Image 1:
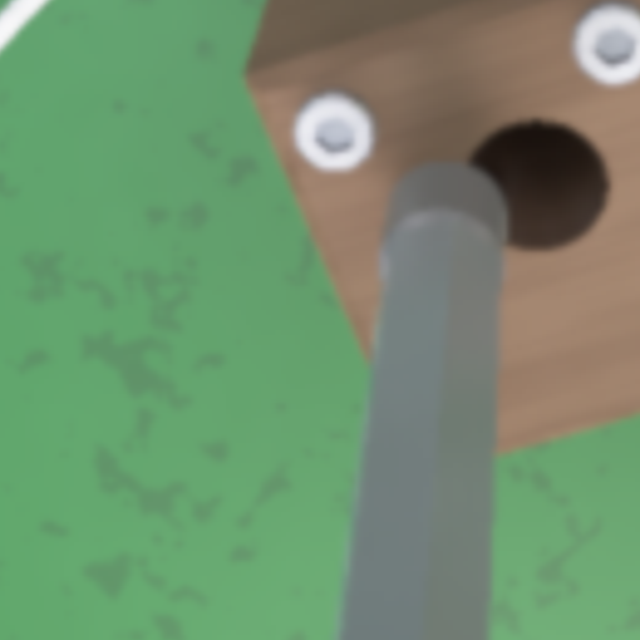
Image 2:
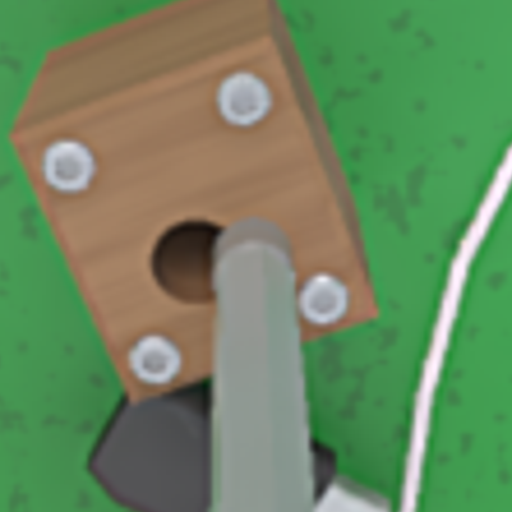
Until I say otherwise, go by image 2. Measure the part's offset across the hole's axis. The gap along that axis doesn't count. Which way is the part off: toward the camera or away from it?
Toward the camera, 1.9 mm.

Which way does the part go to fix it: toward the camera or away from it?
Away from the camera, 1.9 mm.

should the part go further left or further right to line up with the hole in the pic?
further left

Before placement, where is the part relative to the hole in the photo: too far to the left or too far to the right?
It's too far to the right.

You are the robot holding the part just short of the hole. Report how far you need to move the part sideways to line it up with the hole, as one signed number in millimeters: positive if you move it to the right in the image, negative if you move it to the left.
-6.7 mm
